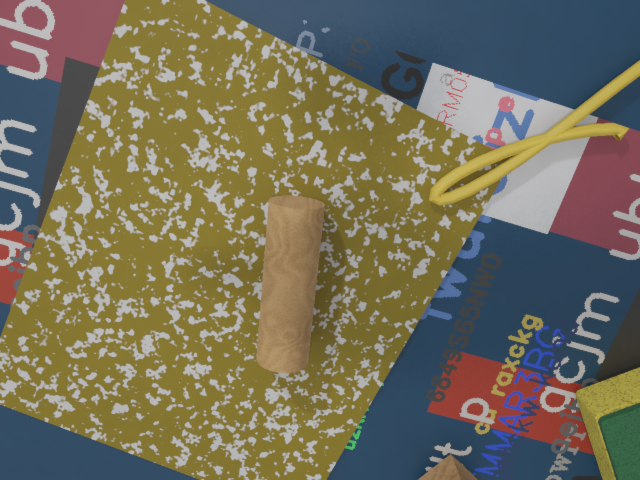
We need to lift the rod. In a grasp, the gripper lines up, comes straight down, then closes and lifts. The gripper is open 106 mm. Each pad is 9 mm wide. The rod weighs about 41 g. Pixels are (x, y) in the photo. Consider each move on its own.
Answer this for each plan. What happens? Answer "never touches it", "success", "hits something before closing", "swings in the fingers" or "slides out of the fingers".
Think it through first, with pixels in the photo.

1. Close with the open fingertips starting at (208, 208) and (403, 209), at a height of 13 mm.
Way in: clear.
The fingers overlap it by 17 mm from their tips.
Width at the pads: 31 mm
Once gripped, the pads press on it about 5° from head-on.
Weight: about 41 g
Center of mass: (289, 284), 45 mm horizontally from the middle of where it's gripped
The pads can hold that.
Answer: success

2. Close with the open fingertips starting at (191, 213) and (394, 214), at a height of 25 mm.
Way in: clear.
The fingers overlap it by 5 mm from their tips.
They meet a corner or a slope.
That's too steep for friction to hold.
Answer: slides out of the fingers

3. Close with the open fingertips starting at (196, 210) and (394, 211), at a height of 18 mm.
Way in: clear.
The fingers overlap it by 12 mm from their tips.
Width at the pads: 29 mm
Once gripped, the pads press on it about 15° from head-on.
Weight: about 41 g
Center of mass: (289, 284), 44 mm horizontally from the middle of where it's gripped
The pads can hold that.
Answer: success

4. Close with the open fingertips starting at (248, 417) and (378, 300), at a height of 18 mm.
Way in: clear.
The fingers overlap it by 8 mm from their tips.
They meet a corner or a slope.
That's too steep for friction to hold.
Answer: slides out of the fingers

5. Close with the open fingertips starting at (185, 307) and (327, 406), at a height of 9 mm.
Way in: clear.
The fingers overlap it by 14 mm from their tips.
They meet a corner or a slope.
That's too steep for friction to hold.
Answer: slides out of the fingers
